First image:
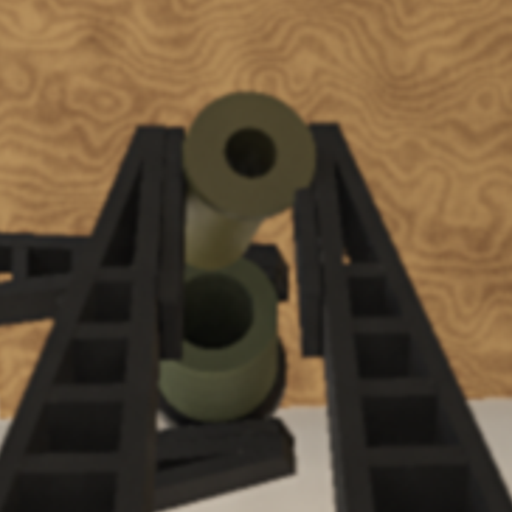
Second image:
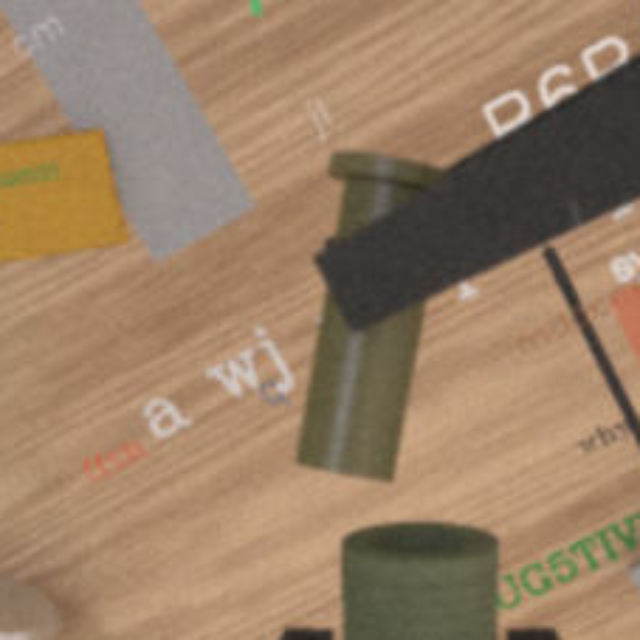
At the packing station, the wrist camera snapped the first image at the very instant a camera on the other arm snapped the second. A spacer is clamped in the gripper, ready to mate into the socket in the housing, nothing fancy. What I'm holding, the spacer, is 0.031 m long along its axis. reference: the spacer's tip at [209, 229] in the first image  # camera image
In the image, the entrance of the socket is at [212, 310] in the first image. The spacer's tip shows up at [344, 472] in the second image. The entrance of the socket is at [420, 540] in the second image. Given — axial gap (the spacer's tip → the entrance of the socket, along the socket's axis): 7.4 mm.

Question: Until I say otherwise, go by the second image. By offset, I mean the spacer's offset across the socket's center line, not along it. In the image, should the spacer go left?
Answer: No
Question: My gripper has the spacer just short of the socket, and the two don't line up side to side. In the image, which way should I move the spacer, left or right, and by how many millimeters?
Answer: Right, 7.9 mm
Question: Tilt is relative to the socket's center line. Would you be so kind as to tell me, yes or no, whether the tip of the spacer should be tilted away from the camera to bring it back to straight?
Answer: Yes
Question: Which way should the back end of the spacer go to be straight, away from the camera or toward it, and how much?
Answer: Toward the camera, 9 degrees.
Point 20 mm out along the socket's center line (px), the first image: [209, 242]
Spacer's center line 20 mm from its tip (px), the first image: [234, 182]
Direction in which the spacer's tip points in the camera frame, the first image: [-0.18, 0.32, 0.93]
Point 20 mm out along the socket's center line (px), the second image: [420, 349]
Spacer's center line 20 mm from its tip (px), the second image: [379, 278]
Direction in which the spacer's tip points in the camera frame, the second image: [-0.19, 0.97, 0.15]
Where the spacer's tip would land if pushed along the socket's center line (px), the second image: [345, 541]
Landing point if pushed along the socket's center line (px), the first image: [210, 254]
